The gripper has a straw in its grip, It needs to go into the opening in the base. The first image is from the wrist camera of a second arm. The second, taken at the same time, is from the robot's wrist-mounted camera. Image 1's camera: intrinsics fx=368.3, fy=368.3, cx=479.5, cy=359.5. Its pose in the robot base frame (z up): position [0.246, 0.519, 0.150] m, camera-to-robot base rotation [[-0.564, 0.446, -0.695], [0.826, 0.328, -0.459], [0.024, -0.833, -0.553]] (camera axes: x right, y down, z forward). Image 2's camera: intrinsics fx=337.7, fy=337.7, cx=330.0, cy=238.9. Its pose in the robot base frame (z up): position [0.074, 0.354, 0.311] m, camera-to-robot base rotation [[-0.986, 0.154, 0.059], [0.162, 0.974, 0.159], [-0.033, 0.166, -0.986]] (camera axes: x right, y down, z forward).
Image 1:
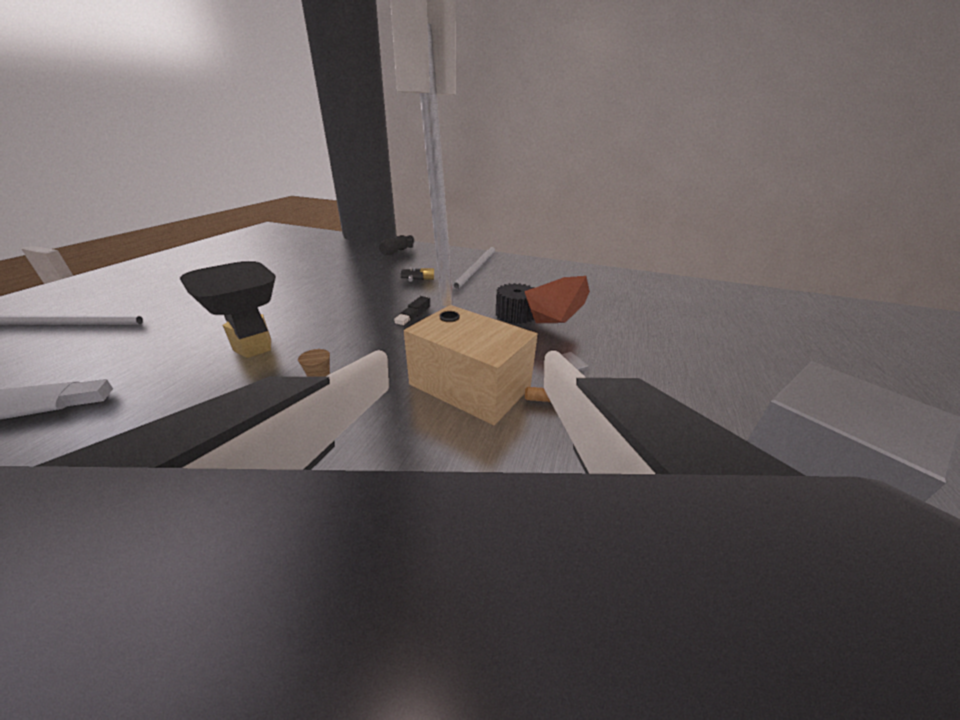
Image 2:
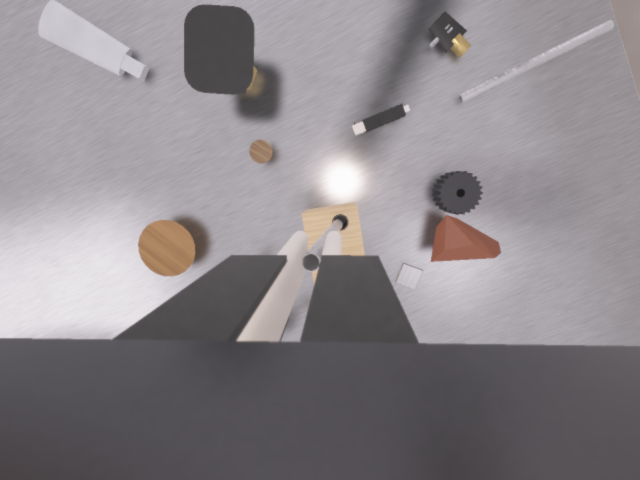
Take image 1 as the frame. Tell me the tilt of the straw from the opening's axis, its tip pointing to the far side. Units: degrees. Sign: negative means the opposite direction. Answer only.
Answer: +2
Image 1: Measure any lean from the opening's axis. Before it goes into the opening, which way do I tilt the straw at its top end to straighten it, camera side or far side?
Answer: Far side
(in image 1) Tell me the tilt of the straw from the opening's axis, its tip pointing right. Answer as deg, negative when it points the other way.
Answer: +3
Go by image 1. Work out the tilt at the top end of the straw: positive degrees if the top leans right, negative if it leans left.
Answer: -3°
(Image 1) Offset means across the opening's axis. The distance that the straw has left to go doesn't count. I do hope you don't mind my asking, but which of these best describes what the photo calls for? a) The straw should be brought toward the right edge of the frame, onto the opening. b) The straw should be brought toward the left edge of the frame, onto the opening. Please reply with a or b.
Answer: a
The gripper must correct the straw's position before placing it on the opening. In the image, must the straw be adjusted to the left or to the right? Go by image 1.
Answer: To the right
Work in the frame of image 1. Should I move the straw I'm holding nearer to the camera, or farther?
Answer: I should move it farther.
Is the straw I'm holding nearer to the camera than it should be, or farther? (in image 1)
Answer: It's nearer than it should be.
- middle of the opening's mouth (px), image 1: x=449, y=314
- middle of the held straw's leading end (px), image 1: x=447, y=303
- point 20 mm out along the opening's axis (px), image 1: x=448, y=285
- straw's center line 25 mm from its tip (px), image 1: x=443, y=264
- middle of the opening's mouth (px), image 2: x=340, y=222
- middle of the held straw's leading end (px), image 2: x=337, y=224
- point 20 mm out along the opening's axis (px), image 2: x=340, y=225
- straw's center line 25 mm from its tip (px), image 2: x=334, y=228
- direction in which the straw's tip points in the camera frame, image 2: [0.10, -0.16, 0.98]
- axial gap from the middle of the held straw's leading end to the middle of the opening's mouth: 9.0 mm
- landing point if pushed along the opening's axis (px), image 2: x=337, y=223
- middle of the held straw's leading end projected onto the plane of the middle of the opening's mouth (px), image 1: x=447, y=316
